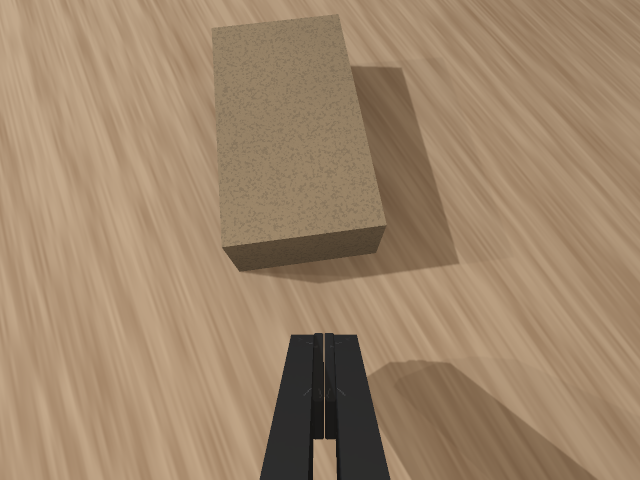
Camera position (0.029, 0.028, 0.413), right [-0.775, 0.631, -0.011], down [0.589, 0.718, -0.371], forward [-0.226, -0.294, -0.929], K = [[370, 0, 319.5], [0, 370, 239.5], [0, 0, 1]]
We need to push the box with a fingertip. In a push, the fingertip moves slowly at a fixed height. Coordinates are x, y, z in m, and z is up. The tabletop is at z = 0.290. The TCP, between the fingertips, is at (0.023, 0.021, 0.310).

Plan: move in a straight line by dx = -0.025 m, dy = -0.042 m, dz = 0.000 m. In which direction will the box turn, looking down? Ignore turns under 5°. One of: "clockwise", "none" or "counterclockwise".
none

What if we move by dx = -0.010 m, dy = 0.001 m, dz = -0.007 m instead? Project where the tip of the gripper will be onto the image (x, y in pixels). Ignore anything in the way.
(351, 333)
